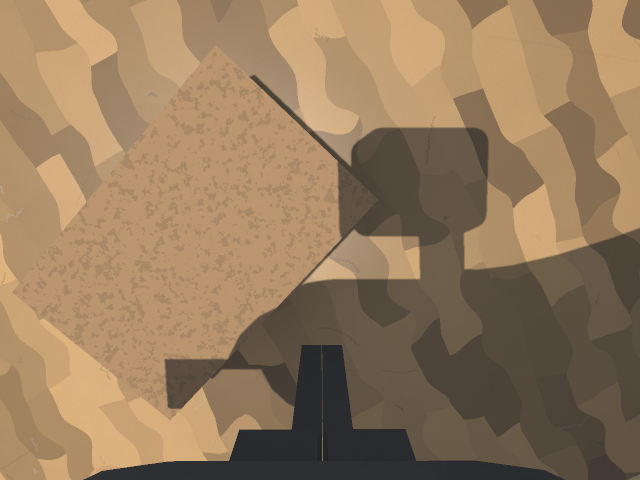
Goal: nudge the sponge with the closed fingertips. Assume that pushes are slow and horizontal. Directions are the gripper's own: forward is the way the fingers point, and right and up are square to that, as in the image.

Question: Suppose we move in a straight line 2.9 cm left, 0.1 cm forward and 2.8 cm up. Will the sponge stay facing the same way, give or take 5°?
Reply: Yes

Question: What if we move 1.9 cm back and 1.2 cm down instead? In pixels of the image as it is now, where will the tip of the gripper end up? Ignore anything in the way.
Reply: (322, 428)

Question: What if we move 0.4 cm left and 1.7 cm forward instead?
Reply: (312, 335)

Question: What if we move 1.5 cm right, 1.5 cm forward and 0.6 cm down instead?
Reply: (359, 352)
